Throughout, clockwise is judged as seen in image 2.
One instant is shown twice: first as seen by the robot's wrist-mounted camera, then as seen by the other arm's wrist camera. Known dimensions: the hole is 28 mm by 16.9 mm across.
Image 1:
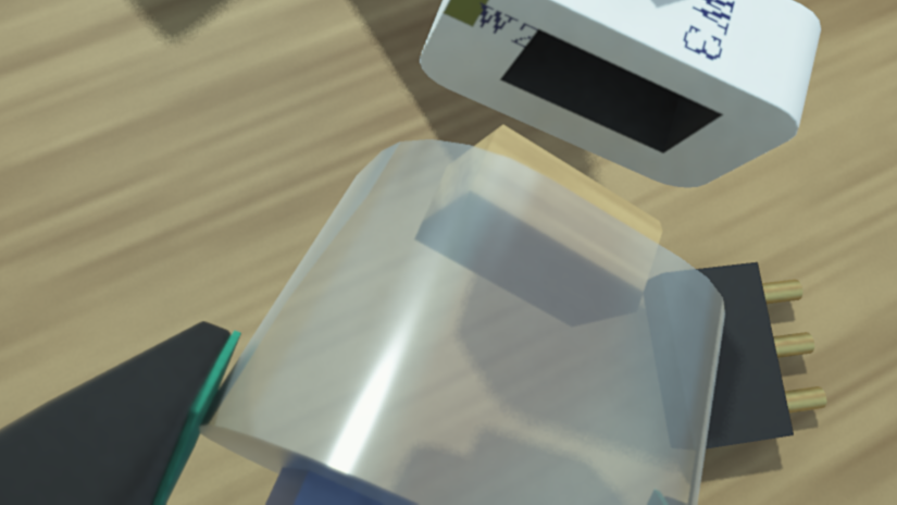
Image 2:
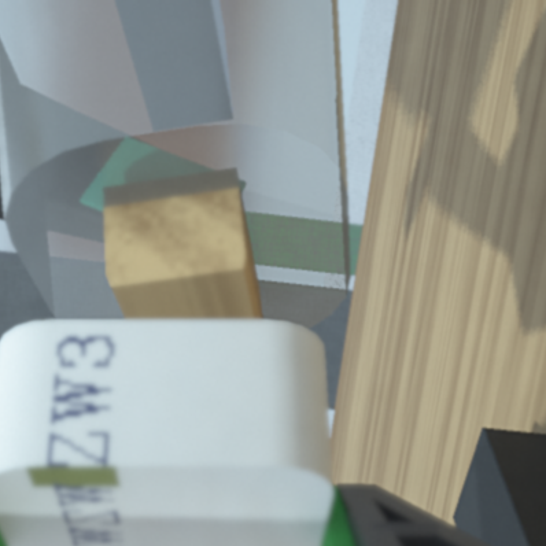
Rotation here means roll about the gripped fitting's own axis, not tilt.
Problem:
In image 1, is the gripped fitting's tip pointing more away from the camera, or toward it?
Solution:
away
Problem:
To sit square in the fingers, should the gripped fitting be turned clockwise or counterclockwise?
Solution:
clockwise
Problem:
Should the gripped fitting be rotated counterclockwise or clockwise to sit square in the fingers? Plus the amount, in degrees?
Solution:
clockwise, 8.3 degrees
